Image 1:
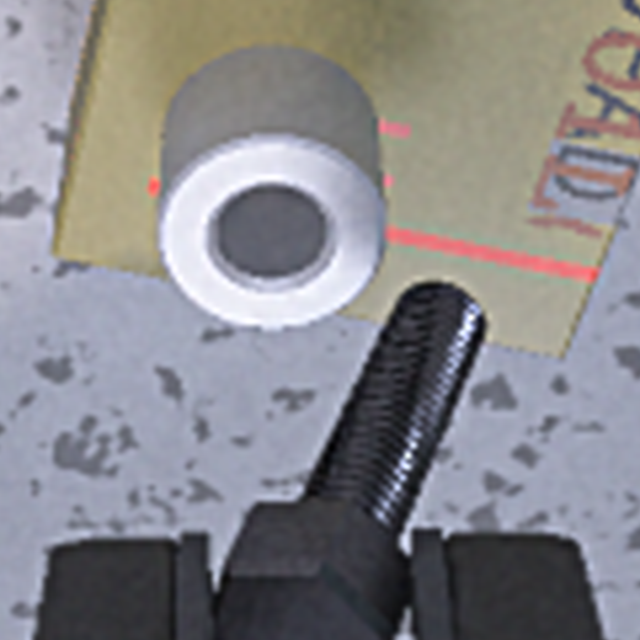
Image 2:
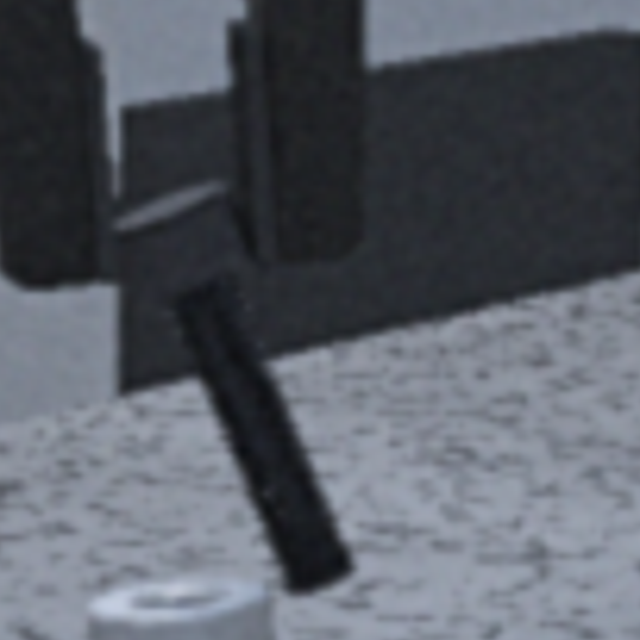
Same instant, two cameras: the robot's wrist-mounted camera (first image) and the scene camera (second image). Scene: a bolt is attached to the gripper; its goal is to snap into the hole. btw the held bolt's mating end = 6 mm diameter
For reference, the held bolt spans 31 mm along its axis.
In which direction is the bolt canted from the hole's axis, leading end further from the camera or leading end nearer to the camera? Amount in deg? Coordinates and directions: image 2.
further, 1 deg
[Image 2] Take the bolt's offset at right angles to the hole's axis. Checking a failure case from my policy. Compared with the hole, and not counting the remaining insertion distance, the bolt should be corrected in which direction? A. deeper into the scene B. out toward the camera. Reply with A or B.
A
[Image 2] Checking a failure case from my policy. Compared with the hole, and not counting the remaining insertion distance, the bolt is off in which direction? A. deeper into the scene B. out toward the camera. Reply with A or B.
B
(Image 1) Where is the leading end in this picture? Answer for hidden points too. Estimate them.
(440, 319)
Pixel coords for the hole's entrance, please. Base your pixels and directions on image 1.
(271, 238)
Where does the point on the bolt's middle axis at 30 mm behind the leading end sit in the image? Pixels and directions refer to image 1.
(300, 626)
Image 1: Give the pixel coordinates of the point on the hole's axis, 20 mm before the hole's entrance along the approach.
(274, 438)
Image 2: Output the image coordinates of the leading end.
(323, 583)
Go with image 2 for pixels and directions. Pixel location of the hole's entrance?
(178, 598)
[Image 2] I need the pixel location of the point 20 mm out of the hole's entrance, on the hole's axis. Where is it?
(155, 340)
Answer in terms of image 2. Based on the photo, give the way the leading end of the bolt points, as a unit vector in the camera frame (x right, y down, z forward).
[0.38, 0.90, 0.20]
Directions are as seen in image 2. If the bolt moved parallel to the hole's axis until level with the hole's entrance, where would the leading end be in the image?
(324, 595)
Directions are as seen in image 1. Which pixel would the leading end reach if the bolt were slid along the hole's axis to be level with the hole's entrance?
(438, 310)
